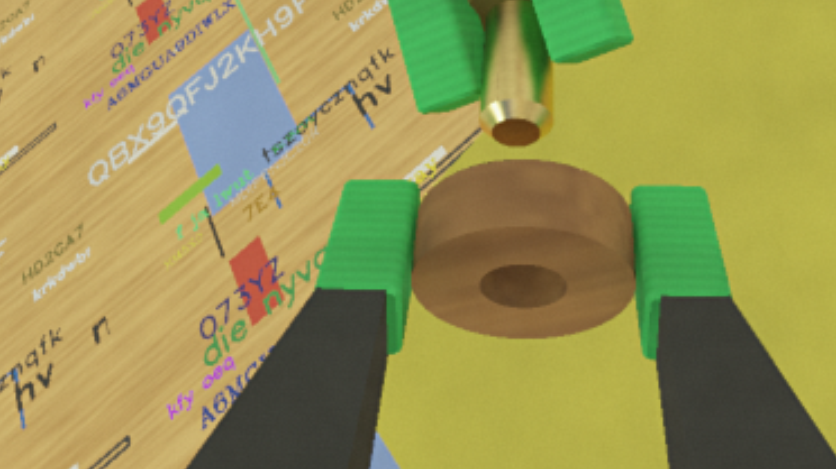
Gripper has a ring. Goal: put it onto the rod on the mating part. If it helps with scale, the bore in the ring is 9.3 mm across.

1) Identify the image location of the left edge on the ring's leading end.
(418, 216)
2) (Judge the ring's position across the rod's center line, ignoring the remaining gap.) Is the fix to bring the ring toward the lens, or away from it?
Toward the lens, 4.8 mm.
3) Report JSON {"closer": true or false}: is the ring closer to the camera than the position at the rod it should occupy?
{"closer": false}
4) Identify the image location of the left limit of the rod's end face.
(491, 132)
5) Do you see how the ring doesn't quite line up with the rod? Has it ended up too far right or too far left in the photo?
It's ended up too far right.
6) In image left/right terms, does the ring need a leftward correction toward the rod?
Yes
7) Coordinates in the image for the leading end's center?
(524, 219)
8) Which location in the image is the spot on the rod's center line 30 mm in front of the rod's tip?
(508, 408)
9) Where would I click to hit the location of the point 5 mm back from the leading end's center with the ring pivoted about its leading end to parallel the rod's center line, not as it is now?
(523, 261)
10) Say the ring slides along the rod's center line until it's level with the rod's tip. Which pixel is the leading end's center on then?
(525, 157)
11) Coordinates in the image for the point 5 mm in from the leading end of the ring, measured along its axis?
(523, 261)
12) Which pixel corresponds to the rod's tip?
(516, 132)
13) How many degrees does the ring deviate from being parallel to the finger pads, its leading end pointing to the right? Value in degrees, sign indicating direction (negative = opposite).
0
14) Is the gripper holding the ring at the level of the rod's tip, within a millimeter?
No
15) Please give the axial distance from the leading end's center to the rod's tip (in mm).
7.9 mm
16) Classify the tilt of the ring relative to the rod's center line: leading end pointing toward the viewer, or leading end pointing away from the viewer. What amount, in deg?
0°
